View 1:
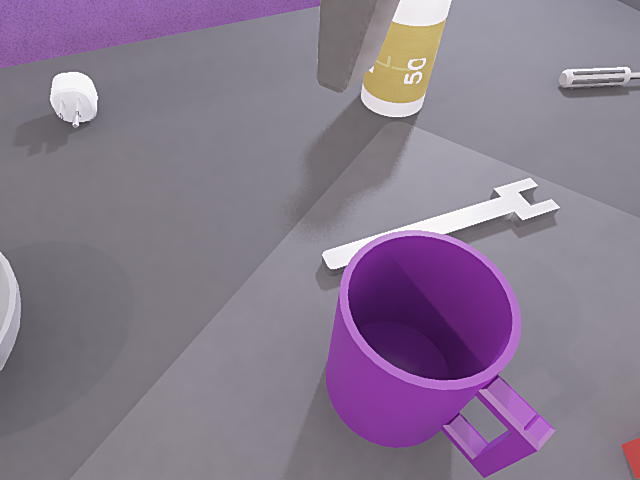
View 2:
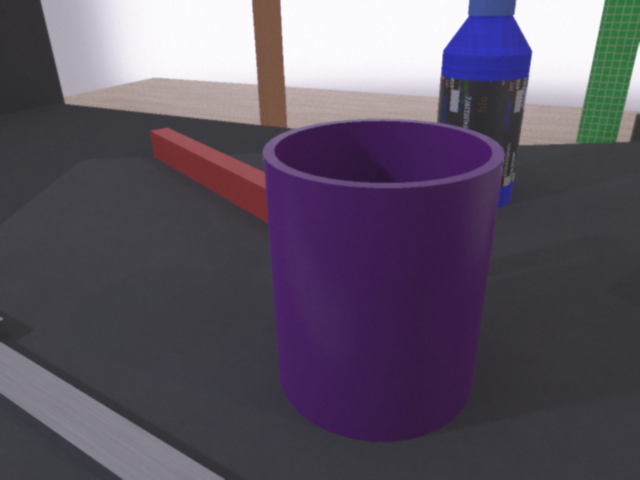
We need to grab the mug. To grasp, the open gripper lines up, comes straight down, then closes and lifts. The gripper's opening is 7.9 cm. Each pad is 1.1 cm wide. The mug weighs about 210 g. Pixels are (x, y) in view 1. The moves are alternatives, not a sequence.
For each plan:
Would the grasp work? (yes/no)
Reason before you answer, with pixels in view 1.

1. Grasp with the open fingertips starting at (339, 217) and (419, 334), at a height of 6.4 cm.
Way in: clear.
The fingers overlap it by 2.7 cm from their tips.
Width at the pads: 0.3 cm
Once gripped, the pads press on it head-on.
Weight: about 210 g
Center of mass: (412, 359), 4.2 cm horizontally from the middle of where it's gripped
The pads can hold that.
Answer: yes

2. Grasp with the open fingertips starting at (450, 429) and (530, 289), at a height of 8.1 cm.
Way in: clear.
The fingers overlap it by 1.0 cm from their tips.
They meet a corner or a slope.
That's too steep for friction to hold.
Answer: no
